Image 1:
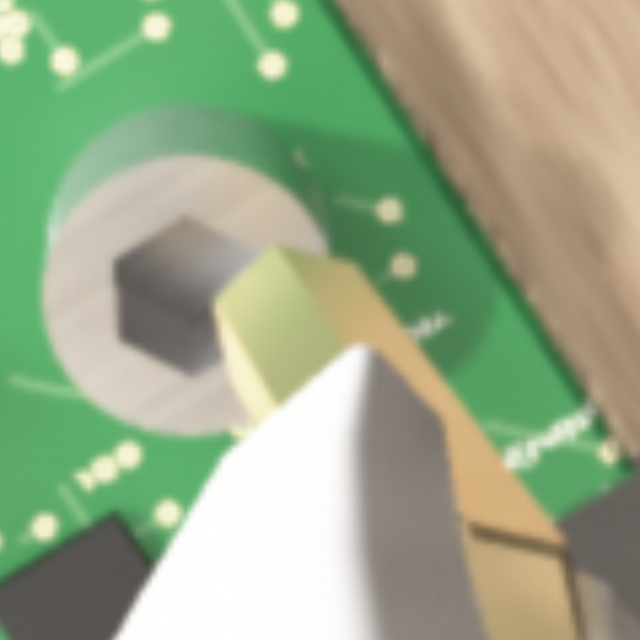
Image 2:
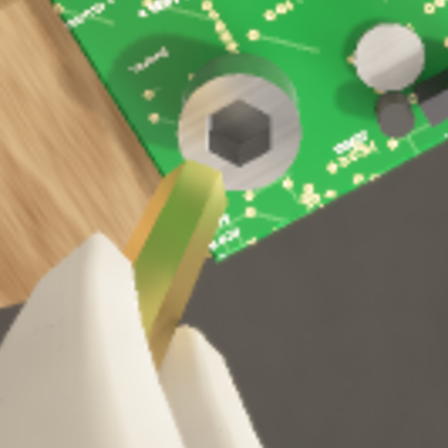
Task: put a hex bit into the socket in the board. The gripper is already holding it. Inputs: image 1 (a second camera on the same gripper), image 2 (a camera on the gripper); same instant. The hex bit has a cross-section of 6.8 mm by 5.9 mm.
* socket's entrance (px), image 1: (189, 297)
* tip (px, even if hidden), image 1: (291, 319)
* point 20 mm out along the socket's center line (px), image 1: (192, 450)
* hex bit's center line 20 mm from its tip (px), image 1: (384, 461)
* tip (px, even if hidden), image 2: (195, 189)
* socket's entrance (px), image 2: (239, 133)
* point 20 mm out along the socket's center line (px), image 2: (237, 196)
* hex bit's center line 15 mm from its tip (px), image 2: (167, 249)
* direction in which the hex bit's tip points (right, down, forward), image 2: [0.21, -0.36, 0.91]
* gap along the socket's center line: 11.3 mm
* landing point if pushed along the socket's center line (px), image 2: (199, 155)
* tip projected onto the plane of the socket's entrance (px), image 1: (282, 241)
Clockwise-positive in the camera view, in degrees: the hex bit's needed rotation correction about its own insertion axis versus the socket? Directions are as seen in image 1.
11°
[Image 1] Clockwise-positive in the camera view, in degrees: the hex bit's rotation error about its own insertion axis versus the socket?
-11°
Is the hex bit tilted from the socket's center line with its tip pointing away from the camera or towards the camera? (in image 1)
away
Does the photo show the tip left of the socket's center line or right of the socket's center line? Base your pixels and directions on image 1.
right
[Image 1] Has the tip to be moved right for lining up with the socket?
no
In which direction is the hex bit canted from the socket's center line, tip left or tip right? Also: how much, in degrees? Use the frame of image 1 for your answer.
8° left
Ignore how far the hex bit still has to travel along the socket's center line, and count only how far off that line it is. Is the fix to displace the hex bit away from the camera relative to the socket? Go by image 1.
Yes
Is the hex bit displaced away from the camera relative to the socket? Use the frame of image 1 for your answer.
No
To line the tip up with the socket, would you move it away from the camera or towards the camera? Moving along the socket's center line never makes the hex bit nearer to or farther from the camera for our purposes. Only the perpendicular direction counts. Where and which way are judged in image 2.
towards
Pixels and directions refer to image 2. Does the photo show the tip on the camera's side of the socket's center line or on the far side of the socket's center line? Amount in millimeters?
2.6 mm to the far side
